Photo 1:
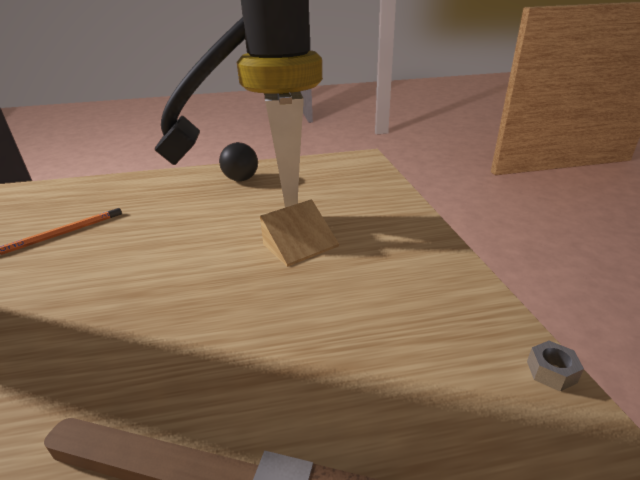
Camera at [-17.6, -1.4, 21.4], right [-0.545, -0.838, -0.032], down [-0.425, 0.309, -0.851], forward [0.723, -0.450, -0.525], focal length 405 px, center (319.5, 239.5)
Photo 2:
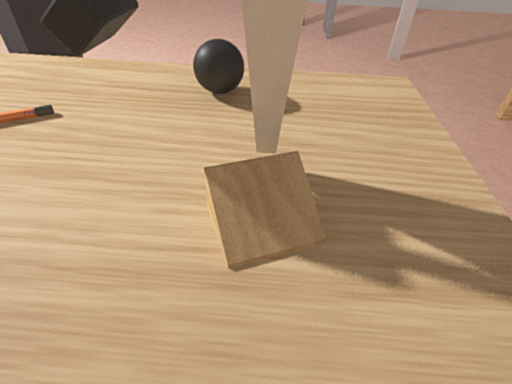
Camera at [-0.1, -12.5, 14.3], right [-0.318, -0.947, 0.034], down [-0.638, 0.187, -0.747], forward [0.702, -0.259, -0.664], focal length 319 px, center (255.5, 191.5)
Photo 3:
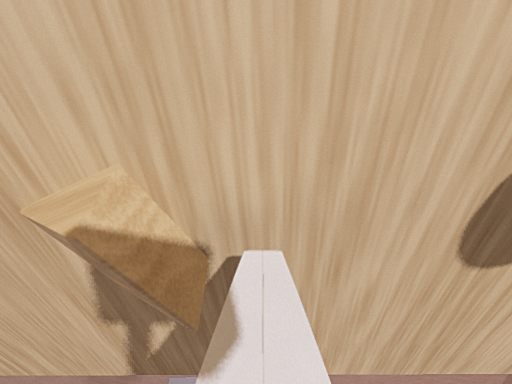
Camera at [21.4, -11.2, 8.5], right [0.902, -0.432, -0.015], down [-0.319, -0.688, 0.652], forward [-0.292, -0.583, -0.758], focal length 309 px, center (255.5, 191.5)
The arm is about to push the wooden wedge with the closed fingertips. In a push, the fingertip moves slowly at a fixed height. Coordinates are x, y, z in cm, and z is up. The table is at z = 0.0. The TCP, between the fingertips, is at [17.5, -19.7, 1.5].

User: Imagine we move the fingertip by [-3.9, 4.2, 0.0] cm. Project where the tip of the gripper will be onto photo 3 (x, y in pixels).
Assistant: [100, 217]

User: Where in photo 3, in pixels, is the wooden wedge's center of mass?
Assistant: [126, 252]

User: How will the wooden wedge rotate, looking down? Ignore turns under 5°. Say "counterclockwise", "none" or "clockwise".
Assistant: counterclockwise

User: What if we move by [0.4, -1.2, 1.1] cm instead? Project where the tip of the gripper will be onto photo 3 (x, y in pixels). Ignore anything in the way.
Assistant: [288, 301]

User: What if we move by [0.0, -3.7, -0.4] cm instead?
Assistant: [297, 298]

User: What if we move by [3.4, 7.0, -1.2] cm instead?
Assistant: [269, 14]

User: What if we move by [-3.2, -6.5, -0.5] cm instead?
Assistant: [259, 335]
